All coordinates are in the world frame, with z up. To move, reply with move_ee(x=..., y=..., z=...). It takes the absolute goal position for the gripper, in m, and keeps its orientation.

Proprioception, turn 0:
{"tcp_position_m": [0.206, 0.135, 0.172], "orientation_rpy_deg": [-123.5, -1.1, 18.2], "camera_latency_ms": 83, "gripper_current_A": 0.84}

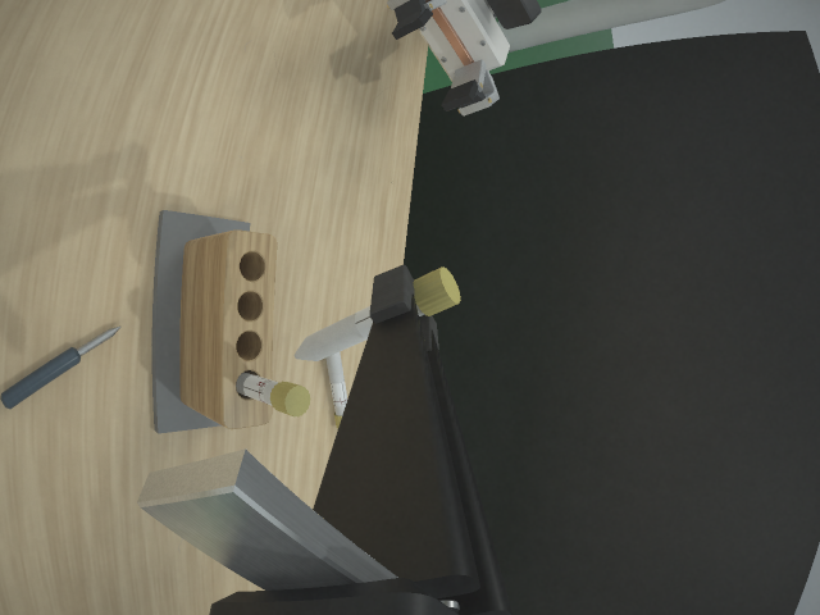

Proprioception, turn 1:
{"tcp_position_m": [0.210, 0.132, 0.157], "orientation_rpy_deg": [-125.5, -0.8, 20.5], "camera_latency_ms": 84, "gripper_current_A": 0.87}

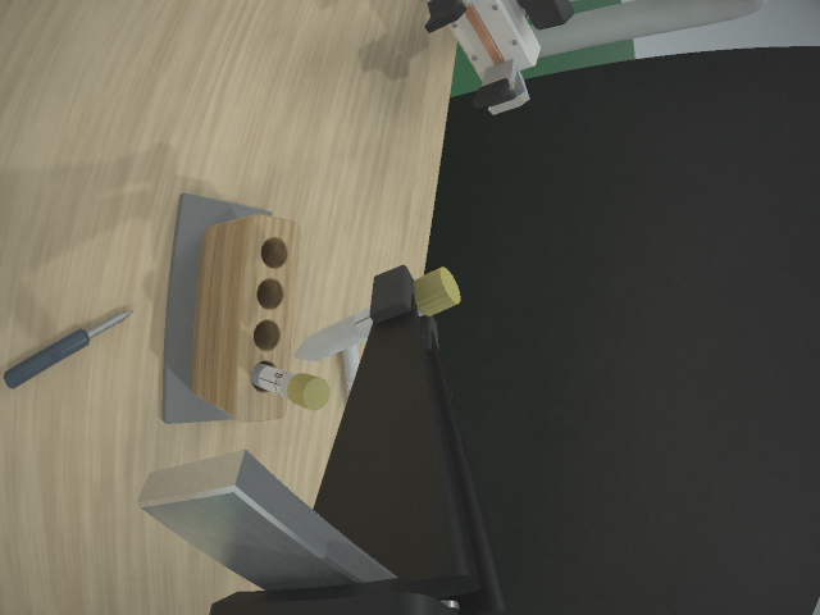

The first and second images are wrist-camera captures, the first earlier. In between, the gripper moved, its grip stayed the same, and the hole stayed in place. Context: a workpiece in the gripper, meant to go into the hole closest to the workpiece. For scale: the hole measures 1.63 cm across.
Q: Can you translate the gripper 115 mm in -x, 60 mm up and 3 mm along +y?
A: move_ee(x=0.095, y=0.135, z=0.217)

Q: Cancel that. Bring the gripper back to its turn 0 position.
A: move_ee(x=0.206, y=0.135, z=0.172)
